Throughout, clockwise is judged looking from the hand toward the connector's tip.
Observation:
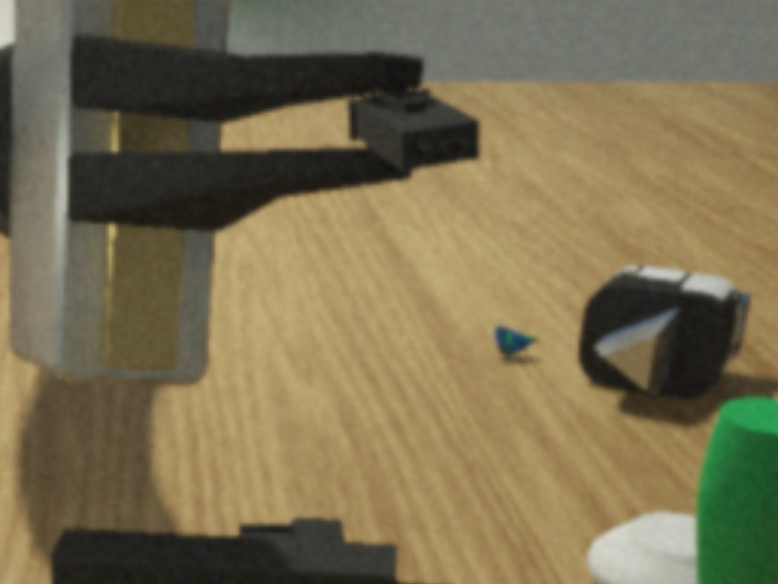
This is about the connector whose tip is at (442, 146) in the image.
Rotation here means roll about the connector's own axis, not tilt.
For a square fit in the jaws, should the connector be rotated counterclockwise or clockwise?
Counterclockwise
